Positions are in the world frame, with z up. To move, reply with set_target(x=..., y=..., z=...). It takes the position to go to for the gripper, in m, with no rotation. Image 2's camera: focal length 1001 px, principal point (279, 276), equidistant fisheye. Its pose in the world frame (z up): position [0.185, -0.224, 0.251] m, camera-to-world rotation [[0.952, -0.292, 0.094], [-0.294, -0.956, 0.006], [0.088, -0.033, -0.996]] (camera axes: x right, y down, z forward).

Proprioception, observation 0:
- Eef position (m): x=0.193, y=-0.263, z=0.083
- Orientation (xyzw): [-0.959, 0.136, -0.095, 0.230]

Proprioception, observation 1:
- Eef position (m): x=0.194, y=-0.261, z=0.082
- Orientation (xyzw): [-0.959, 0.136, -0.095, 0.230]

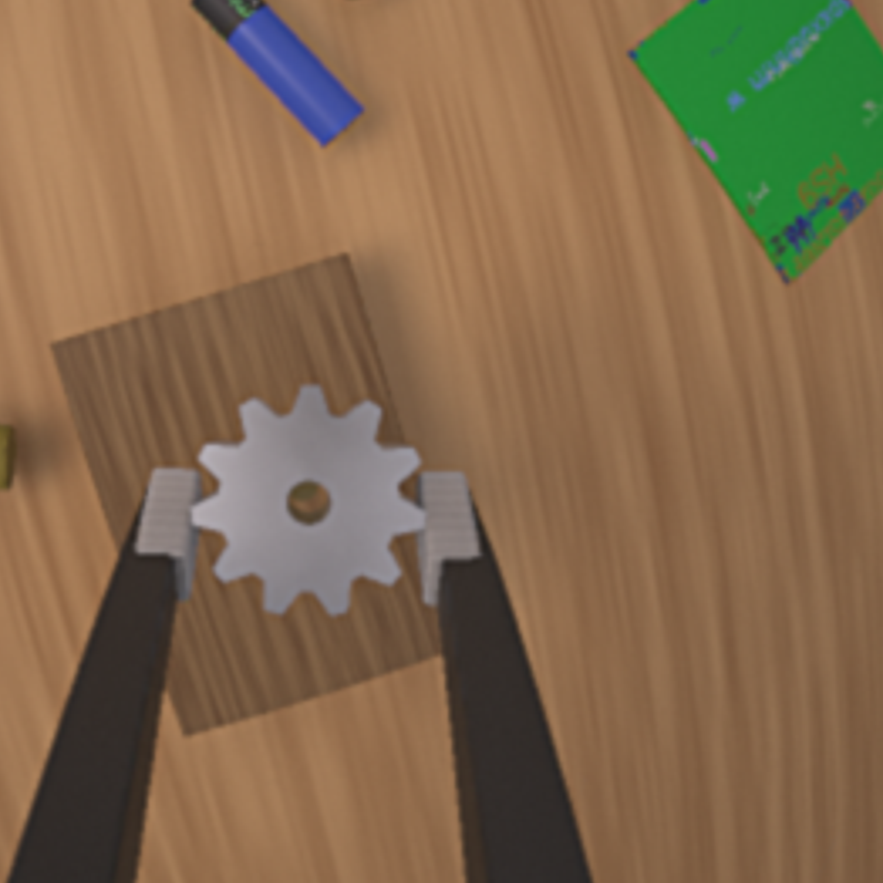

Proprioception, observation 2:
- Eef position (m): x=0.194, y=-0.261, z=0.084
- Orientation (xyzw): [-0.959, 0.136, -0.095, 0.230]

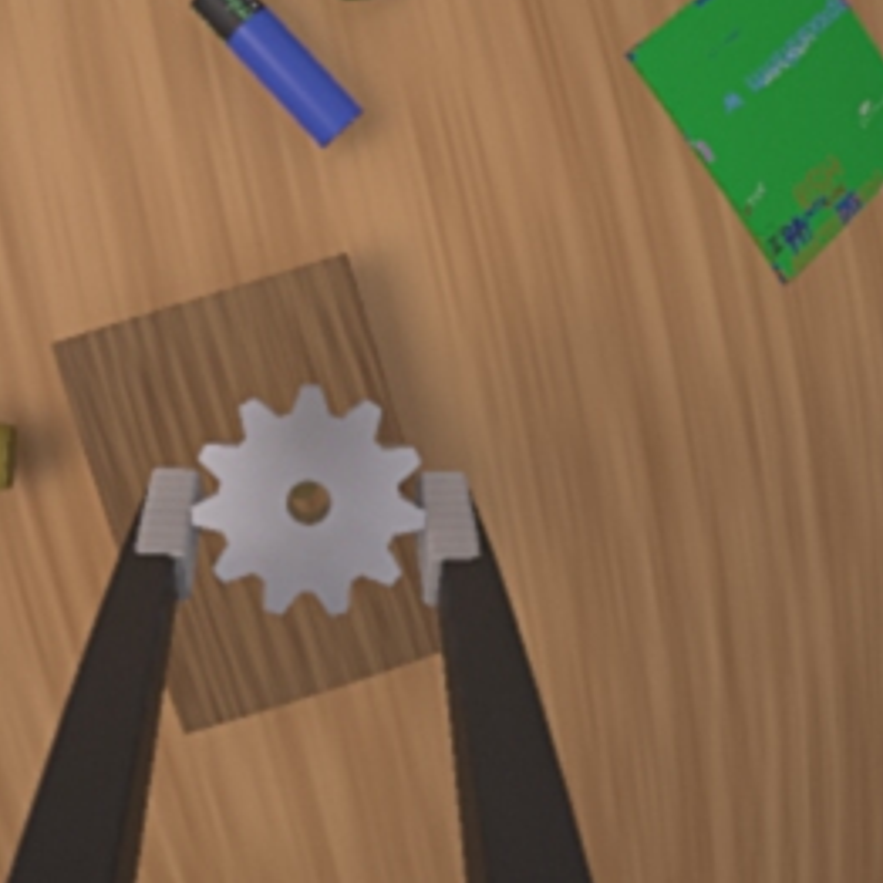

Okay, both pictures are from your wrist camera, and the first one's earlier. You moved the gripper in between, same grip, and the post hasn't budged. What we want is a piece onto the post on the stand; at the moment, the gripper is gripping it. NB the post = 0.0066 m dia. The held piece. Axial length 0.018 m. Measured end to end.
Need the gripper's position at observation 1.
x=0.194, y=-0.261, z=0.082

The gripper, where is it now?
x=0.194, y=-0.261, z=0.084
